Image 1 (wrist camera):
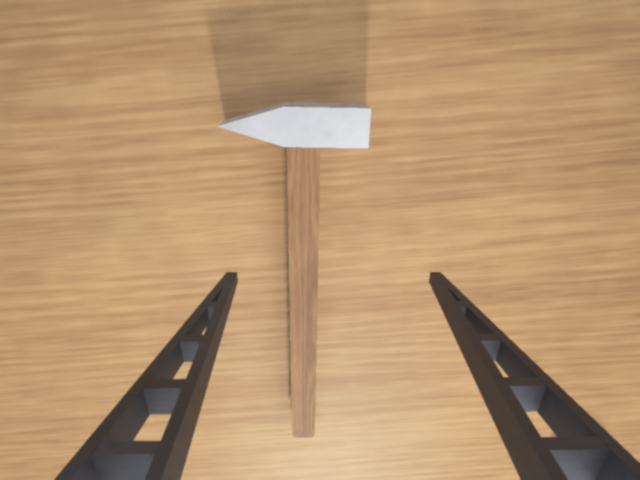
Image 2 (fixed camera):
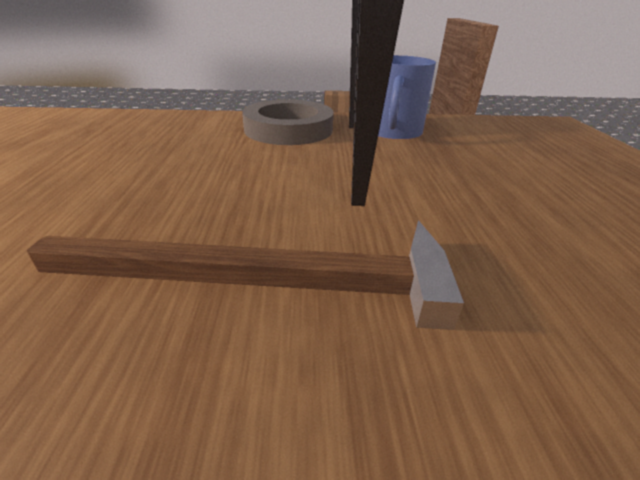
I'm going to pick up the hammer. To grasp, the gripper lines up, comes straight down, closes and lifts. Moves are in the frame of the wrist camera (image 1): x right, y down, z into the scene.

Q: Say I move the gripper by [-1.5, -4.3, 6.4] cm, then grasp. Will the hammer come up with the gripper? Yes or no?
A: Yes

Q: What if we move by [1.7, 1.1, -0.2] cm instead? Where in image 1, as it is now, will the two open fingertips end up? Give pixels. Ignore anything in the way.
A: [276, 303] and [470, 303]

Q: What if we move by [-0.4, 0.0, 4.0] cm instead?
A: [246, 269] and [401, 269]
